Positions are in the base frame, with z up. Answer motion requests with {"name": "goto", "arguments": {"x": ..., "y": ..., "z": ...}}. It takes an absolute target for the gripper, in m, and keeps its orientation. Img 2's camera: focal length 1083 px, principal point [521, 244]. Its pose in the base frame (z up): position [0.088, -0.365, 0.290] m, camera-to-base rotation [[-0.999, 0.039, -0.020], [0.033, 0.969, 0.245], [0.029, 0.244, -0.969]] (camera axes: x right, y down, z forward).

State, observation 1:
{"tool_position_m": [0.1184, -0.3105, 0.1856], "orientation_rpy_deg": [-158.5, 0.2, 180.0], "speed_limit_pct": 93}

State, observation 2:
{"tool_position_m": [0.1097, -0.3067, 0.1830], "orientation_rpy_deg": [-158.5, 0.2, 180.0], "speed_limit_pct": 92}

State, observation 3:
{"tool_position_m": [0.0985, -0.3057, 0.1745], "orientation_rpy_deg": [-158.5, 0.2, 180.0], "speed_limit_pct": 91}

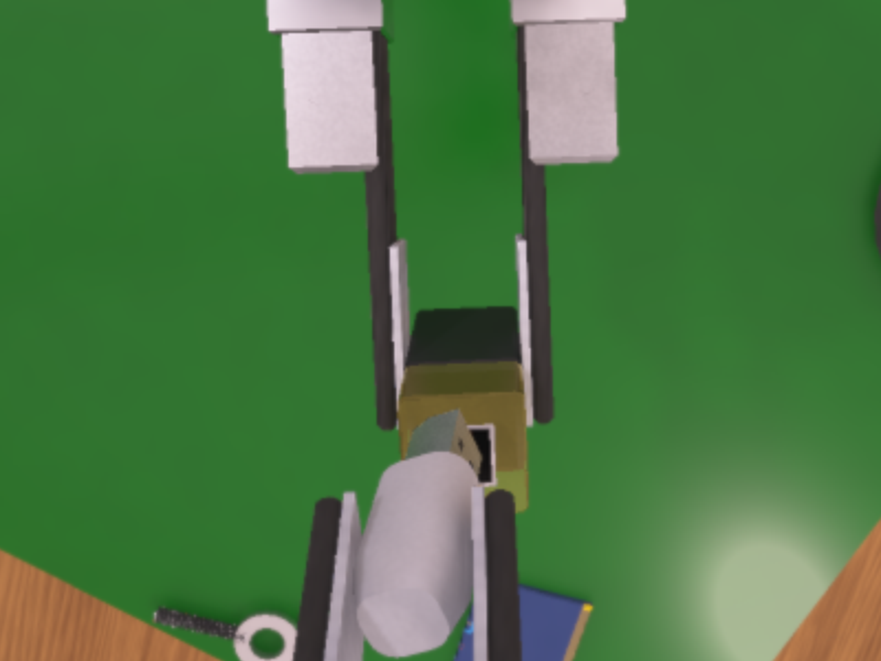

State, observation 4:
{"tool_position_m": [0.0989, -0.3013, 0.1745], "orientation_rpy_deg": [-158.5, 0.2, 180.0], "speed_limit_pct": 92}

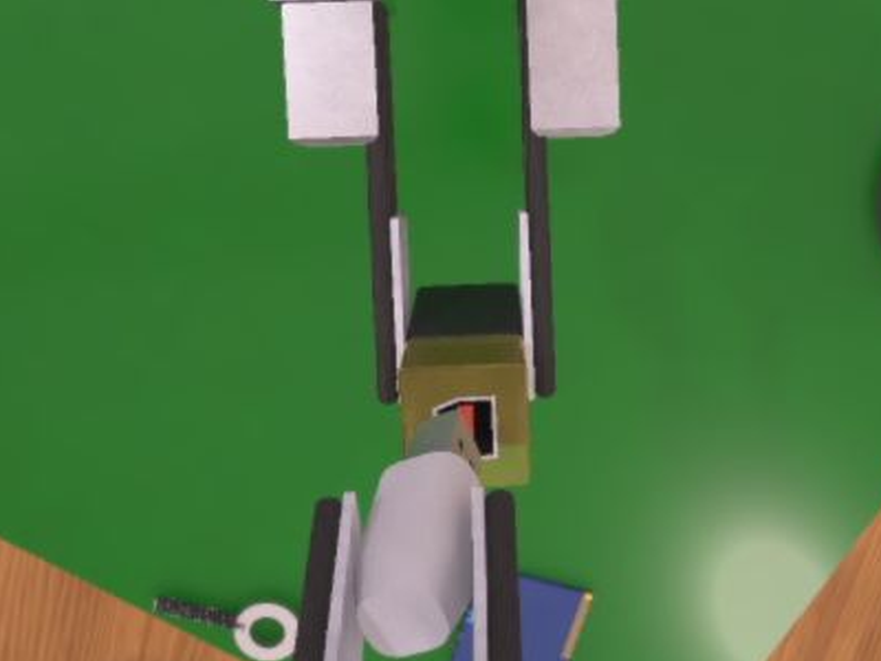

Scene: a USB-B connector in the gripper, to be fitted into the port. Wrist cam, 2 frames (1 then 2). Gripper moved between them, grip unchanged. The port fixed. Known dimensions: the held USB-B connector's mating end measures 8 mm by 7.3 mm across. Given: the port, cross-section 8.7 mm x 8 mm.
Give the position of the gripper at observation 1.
[0.1184, -0.3105, 0.1856]
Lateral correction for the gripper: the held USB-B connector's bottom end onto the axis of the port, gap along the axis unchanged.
{"name": "goto", "arguments": {"x": 0.0966, "y": -0.2984, "z": 0.1745}}
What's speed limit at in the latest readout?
92%
